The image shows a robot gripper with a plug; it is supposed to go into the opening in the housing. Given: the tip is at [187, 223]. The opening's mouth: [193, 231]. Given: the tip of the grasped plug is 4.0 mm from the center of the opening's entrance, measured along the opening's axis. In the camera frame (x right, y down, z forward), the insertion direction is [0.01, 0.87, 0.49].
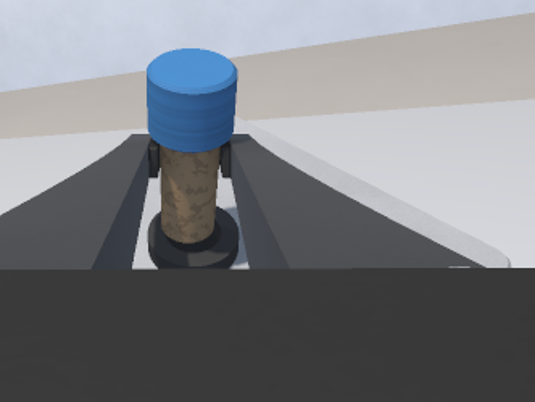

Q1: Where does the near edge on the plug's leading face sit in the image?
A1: [187, 243]
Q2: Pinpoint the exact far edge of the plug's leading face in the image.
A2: [187, 206]
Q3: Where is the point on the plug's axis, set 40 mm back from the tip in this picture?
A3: [191, 87]
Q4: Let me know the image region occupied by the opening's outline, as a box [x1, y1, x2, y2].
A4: [165, 212, 221, 252]
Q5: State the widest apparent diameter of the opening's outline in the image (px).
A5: 56 px
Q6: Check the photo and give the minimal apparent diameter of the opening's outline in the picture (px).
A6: 40 px
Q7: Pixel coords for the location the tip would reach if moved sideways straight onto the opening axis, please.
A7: [193, 220]
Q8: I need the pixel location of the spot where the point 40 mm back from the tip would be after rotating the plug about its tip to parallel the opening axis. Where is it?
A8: [186, 87]
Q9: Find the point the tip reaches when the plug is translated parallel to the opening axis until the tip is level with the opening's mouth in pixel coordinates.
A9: [187, 235]
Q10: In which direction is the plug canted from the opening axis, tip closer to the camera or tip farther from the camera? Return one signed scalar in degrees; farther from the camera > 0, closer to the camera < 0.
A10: 0
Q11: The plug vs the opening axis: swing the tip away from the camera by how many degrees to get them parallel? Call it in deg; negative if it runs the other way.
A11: 0
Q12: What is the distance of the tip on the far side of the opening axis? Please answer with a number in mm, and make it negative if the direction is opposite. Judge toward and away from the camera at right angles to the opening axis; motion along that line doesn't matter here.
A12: -1.4
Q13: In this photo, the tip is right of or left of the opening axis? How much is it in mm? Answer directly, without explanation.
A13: left, 1.4 mm
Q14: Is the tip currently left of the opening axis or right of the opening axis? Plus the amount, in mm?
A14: left, 1.4 mm
